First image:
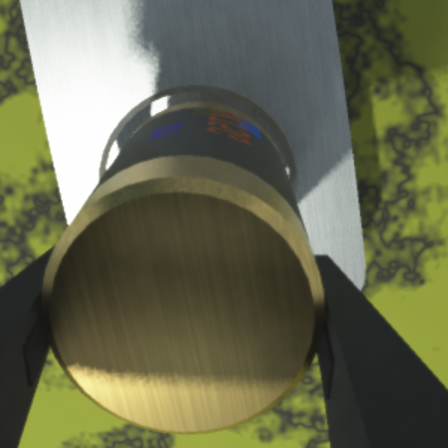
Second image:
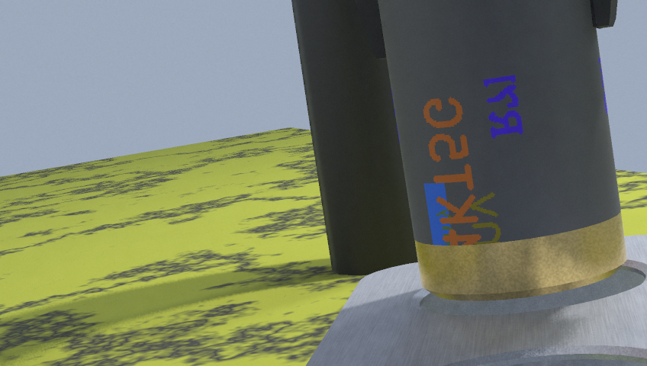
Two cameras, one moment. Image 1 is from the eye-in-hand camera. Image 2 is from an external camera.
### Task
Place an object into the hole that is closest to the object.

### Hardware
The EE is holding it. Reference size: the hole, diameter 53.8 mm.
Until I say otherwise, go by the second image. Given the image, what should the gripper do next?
It's lined up and straight, so push it straight in.
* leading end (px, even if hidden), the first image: x=200, y=185
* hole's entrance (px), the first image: x=196, y=184
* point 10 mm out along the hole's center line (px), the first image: x=195, y=194
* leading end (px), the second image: x=524, y=277
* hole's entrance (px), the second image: x=530, y=284
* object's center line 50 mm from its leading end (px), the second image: x=494, y=70
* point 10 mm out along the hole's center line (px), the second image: x=524, y=243
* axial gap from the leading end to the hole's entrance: 1.8 mm
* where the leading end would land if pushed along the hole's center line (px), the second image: x=525, y=285
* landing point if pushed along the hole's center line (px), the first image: x=201, y=183
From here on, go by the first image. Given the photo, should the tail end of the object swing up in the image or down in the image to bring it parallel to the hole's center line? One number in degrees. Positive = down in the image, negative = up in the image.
0.0
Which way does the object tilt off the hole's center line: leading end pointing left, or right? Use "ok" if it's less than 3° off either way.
ok
